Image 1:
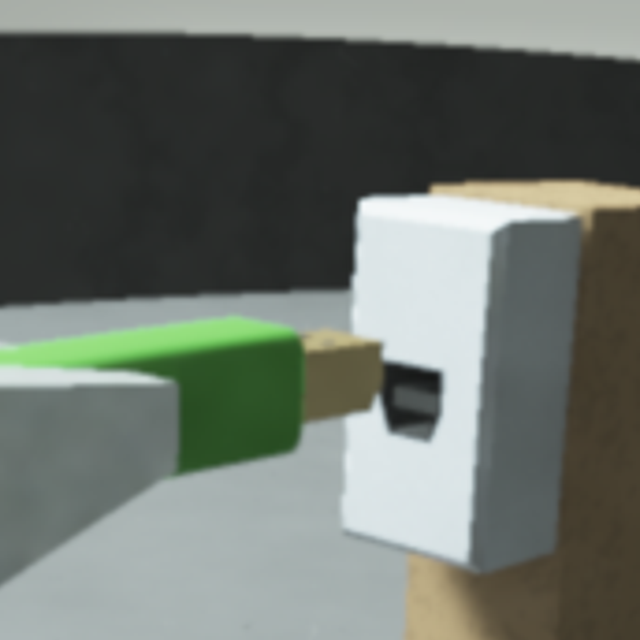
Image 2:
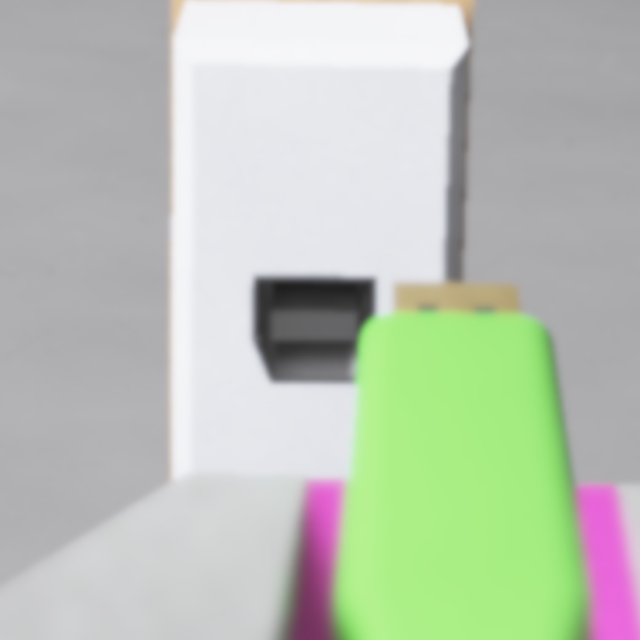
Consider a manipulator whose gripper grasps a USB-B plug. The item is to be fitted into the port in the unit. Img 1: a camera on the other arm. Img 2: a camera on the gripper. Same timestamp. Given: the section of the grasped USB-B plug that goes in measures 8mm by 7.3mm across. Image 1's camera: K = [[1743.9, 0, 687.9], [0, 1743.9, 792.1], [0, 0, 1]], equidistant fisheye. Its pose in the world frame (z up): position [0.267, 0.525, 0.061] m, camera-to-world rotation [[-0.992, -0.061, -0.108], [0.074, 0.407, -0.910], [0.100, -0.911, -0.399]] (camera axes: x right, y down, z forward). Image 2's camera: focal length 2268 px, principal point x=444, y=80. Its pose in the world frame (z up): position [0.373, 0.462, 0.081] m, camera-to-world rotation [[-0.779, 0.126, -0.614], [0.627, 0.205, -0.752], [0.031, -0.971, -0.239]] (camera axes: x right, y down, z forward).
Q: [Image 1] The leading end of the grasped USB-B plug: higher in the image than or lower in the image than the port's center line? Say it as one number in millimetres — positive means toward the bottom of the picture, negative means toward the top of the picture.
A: -4.2

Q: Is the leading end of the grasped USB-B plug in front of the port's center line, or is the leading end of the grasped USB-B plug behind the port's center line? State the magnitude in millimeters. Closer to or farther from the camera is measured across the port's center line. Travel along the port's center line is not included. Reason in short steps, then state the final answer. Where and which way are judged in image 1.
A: Image 1: tip at x=355, y=371, port at x=410, y=401
Image 2: tip at x=453, y=334, port at x=313, y=329
Let g be the gap along the axis, d the offset away from image 1's camera, and s the offset downward in image 1
s ≈ -4.2 mm
In image 1 it looks 4.9 mm out along the axis: 0.66 g + 0.75 d + 0.01 s = 4.9
In image 2 it looks 9.0 mm across the axis (right is positive): -0.96 d + 0.29 s = 9.0
Solving: g = 19.6 mm, d = -10.6 mm
Answer: 10.6 mm in front

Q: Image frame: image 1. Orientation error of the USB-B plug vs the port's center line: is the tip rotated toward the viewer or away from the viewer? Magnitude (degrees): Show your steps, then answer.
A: If it were straight, the USB-B plug would be seen about 43° from end-on
It's seen about 45° from end-on
Its tail end leans 45 - 43 = 2° away from the viewer, so its tip points toward the viewer
Answer: 2° toward

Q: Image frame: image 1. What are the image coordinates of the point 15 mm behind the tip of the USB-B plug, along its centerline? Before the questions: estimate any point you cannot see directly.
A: x=241, y=388

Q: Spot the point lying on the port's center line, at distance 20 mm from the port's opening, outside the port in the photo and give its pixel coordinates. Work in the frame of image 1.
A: x=284, y=425

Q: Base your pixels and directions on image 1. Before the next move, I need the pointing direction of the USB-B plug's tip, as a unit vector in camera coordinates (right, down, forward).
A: [0.56, -0.28, 0.78]

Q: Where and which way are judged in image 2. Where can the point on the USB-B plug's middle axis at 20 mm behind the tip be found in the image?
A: x=456, y=457

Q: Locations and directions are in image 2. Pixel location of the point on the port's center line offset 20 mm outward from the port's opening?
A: x=311, y=436

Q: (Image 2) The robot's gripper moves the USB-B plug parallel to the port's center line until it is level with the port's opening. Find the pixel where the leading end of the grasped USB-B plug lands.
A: x=439, y=240

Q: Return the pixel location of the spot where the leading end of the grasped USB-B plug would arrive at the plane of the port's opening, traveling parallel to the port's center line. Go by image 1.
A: x=479, y=351
